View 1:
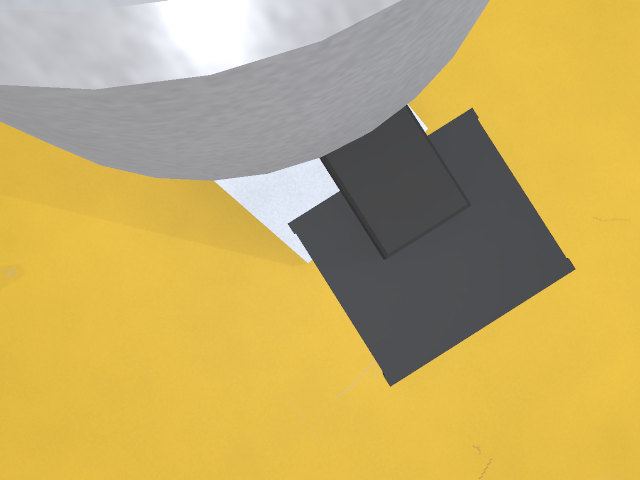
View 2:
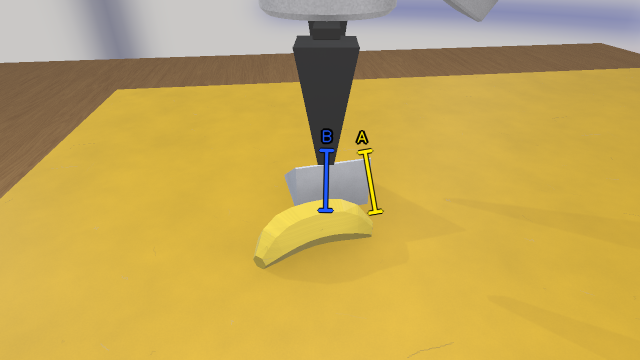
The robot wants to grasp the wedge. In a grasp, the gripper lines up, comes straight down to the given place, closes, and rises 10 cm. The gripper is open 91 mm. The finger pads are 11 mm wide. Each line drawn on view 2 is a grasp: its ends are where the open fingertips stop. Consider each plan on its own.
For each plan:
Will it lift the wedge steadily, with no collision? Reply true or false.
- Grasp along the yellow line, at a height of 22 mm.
false
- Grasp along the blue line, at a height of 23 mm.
false
